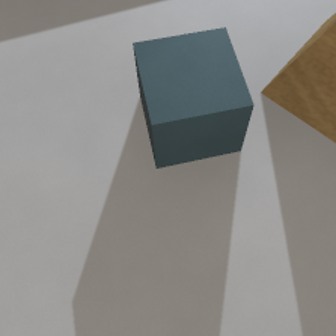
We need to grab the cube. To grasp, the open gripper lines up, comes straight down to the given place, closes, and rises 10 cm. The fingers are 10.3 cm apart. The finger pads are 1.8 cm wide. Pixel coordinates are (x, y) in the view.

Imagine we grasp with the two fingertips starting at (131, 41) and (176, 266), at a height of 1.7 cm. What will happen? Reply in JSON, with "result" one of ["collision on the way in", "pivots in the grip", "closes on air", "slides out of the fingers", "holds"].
{"result": "holds"}
